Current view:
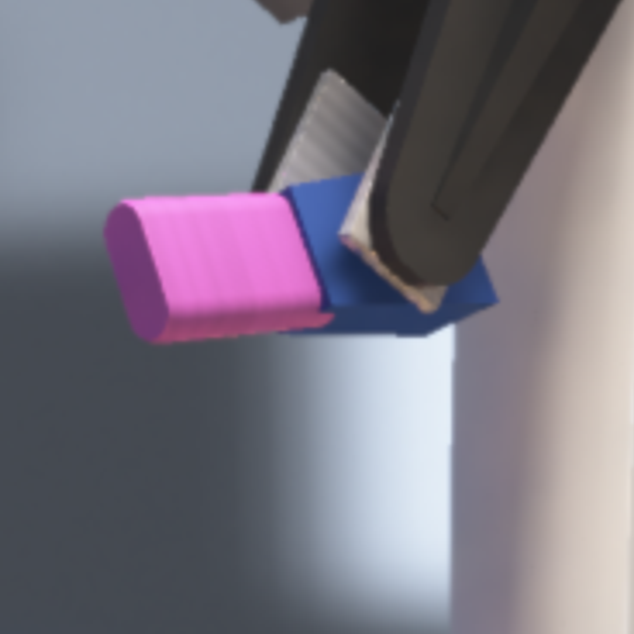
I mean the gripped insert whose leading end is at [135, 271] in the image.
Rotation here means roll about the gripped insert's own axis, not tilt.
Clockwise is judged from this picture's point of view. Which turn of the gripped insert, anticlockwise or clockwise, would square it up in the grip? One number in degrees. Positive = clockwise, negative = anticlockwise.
17

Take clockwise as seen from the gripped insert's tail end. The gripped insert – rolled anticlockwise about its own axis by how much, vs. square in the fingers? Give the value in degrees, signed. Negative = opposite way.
-17

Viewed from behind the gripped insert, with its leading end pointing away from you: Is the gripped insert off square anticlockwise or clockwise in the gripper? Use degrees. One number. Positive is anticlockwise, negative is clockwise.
-17
